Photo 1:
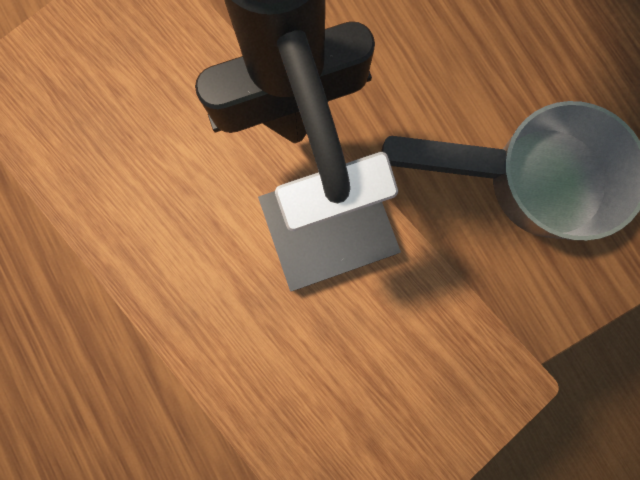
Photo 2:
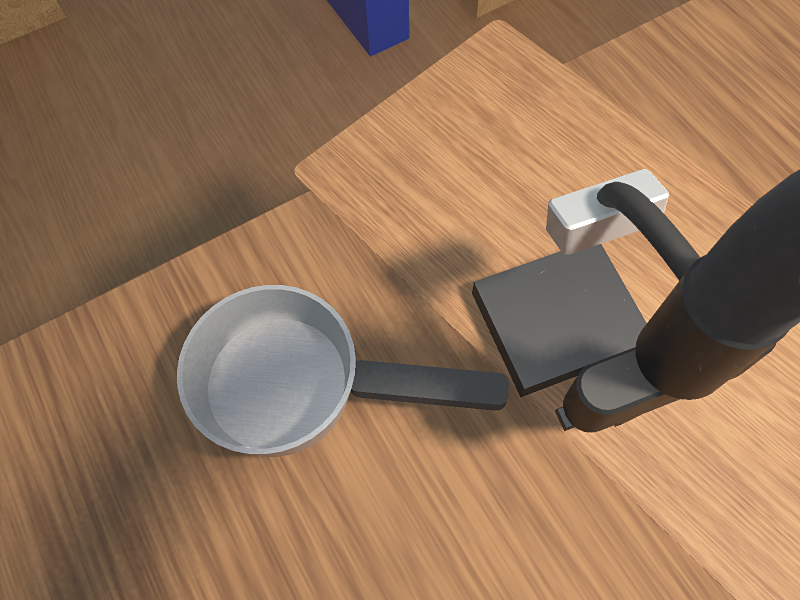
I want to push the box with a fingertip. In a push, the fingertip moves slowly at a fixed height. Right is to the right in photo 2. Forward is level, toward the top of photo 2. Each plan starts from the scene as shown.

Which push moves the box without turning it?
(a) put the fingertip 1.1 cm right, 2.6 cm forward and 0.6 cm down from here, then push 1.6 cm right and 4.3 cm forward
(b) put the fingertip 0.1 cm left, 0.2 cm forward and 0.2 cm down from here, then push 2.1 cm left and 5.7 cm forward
(b)

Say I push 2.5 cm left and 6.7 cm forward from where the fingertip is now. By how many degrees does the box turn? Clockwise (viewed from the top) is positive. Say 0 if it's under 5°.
0

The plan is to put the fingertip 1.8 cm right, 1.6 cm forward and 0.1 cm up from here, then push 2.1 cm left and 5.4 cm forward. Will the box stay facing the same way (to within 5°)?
No.

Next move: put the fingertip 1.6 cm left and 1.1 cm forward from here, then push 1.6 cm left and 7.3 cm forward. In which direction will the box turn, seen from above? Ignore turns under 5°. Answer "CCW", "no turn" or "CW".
no turn

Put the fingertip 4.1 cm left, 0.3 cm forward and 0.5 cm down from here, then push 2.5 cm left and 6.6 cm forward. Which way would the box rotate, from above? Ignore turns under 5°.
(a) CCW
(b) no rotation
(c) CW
c

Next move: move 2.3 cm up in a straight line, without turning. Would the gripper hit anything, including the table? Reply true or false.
false

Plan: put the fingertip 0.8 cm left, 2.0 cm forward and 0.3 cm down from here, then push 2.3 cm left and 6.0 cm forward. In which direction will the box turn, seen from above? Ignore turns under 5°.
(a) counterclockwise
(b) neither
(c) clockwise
b

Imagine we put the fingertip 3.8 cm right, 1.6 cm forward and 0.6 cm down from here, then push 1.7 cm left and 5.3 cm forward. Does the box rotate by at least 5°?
Yes

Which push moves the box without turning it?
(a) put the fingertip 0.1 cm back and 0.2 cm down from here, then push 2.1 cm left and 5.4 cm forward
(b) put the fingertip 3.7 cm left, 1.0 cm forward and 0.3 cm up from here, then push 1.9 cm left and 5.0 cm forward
(a)
